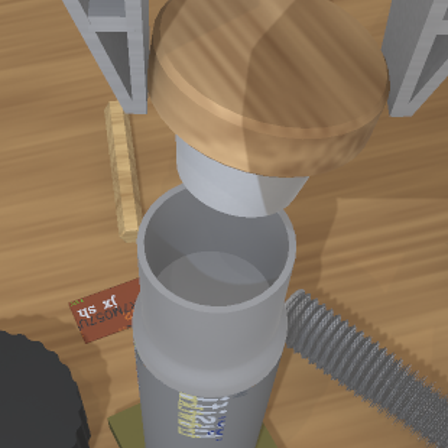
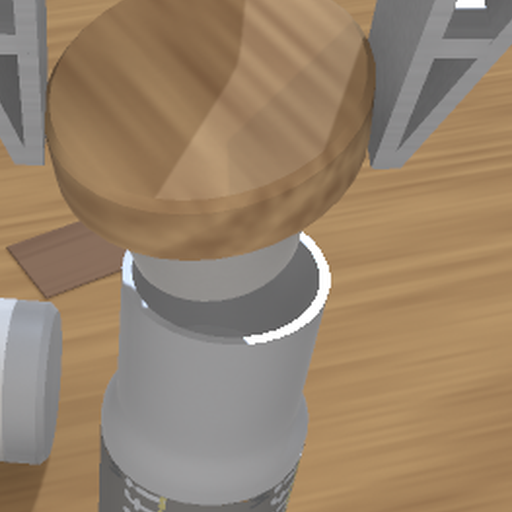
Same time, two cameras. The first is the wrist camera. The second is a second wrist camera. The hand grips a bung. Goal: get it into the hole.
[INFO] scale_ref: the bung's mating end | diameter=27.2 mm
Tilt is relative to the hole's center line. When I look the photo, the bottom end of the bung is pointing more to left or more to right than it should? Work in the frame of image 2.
right

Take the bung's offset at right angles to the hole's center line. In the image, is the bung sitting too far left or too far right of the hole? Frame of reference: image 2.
Left

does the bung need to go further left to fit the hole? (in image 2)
no

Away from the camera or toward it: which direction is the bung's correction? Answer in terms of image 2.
Away from the camera.

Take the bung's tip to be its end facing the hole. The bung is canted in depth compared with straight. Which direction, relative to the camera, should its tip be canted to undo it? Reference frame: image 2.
Toward the camera

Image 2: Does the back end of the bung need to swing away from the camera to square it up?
Yes

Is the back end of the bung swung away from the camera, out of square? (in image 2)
No
